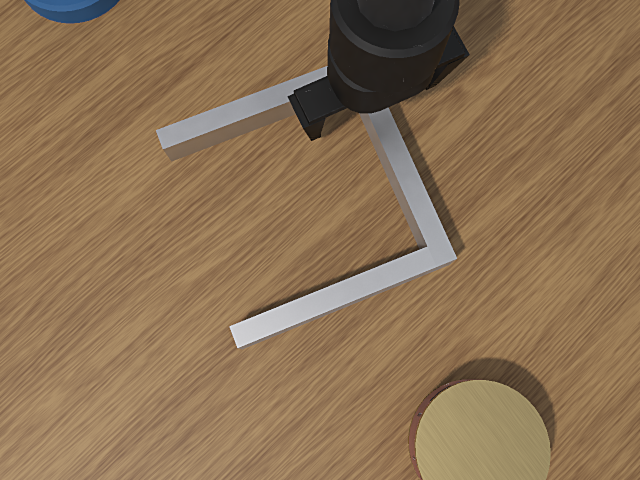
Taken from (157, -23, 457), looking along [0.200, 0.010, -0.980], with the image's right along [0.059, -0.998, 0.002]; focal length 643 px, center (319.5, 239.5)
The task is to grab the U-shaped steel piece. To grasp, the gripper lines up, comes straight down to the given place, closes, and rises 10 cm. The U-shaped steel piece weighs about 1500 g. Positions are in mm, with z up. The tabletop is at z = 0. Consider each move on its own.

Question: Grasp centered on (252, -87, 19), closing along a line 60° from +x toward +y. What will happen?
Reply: It slips out of the fingers as they lift.

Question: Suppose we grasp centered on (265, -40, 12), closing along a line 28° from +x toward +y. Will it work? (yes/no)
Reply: no
